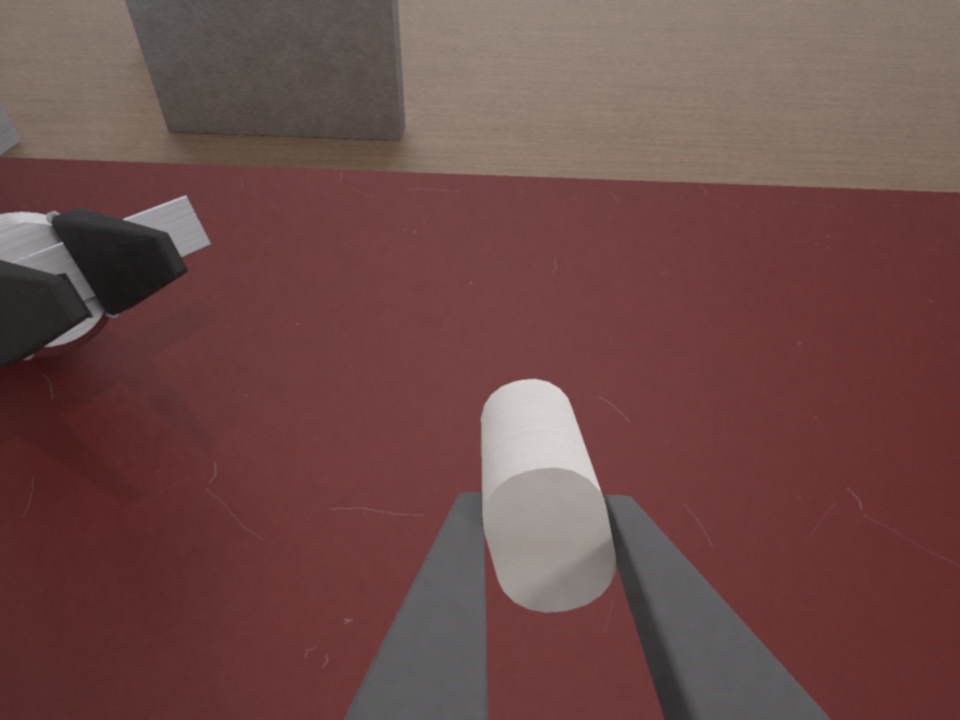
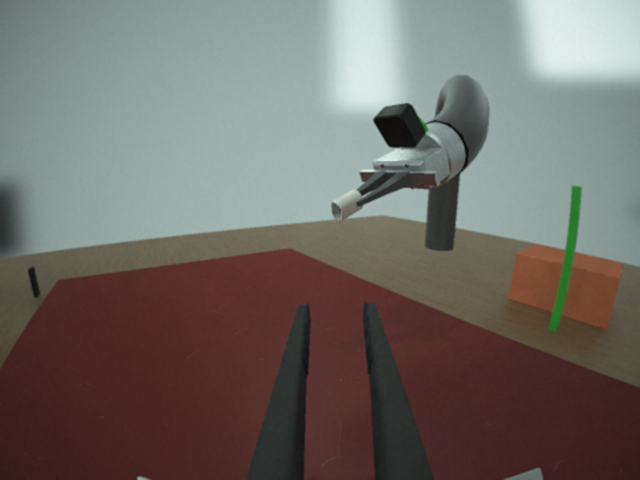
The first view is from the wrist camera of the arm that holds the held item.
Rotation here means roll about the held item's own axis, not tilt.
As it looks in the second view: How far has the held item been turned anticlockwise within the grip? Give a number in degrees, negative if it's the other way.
-15

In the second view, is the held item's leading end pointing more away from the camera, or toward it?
toward
